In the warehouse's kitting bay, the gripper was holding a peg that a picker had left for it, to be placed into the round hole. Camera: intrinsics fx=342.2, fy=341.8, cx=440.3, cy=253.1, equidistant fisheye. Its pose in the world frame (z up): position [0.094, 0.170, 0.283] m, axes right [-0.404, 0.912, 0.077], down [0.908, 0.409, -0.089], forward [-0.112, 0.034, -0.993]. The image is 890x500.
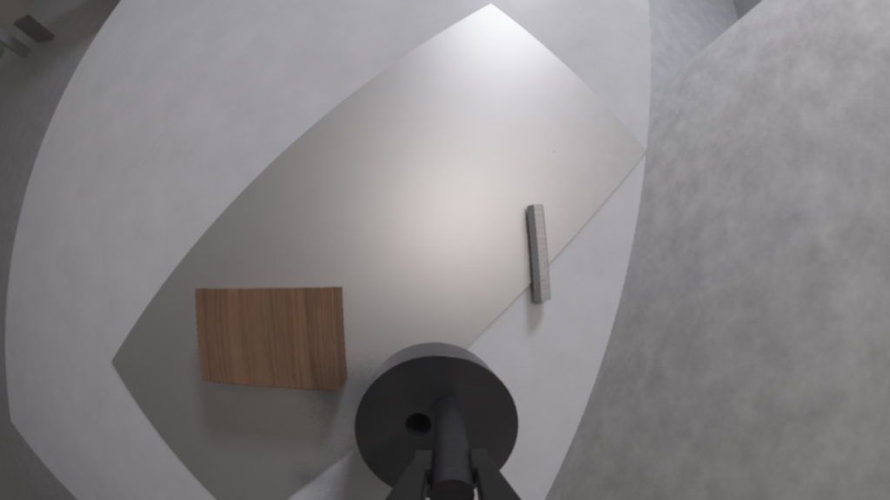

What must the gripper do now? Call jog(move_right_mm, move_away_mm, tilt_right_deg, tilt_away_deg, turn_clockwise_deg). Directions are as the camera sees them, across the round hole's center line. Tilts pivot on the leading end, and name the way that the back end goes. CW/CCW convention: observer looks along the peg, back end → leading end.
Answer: jog(-22.8, 15.3, 5, 0, 0)
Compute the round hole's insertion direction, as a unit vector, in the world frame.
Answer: [0.00, 0.00, -1.00]
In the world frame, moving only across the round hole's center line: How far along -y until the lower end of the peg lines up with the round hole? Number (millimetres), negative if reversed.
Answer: 12
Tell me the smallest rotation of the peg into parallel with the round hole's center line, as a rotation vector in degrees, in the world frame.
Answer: [-4, -3, 0]
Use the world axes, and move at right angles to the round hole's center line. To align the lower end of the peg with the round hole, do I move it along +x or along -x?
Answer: +x
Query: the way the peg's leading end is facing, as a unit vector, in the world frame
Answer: [-0.05, 0.07, -1.00]
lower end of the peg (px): [449, 409]
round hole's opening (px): [418, 424]
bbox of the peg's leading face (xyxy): [435, 397, 462, 421]
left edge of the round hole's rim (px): [405, 426]
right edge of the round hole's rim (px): [431, 423]
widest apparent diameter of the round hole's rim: 26 px
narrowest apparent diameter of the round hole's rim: 23 px
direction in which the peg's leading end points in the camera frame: [0.01, 0.07, 1.00]
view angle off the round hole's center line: 24 deg
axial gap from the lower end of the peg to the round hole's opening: 17 mm
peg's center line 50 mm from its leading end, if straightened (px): [458, 441]
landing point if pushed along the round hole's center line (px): [446, 401]
